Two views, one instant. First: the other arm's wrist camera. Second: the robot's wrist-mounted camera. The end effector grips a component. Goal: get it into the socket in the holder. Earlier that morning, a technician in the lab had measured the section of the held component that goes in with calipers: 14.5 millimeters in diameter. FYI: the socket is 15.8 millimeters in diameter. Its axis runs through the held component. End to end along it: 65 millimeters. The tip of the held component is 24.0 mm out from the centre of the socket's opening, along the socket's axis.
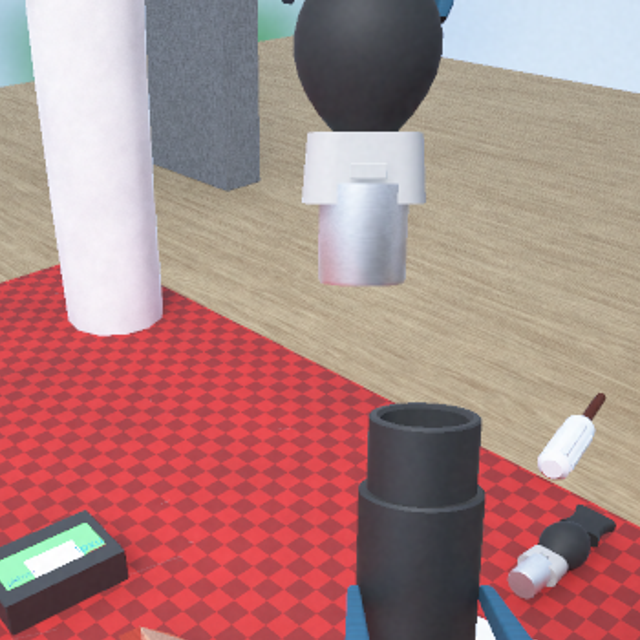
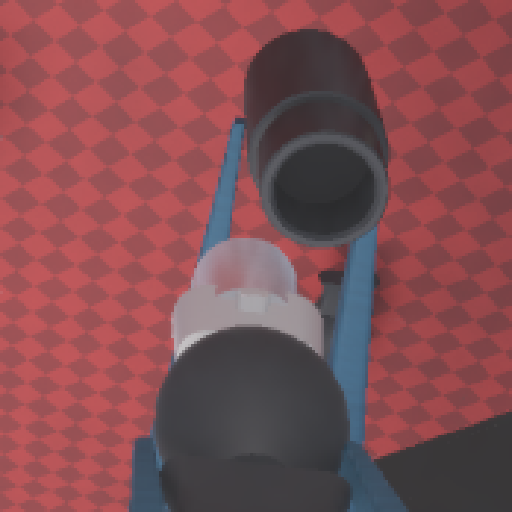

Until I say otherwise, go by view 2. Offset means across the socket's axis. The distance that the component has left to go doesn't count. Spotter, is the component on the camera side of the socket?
No

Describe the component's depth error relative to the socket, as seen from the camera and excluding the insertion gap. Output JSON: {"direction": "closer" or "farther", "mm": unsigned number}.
{"direction": "farther", "mm": 1.6}

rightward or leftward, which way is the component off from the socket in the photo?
leftward

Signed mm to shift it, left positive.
-13.1 mm
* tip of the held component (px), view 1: (361, 282)
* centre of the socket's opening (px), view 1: (424, 415)
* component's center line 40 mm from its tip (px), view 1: (368, 18)
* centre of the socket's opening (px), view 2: (324, 191)
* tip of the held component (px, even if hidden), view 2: (244, 280)
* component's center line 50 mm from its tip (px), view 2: (254, 495)
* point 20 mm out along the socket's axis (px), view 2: (335, 249)
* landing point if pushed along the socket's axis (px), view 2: (241, 209)
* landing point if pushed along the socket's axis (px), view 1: (358, 421)

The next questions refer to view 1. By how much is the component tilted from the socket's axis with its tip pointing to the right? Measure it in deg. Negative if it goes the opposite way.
0
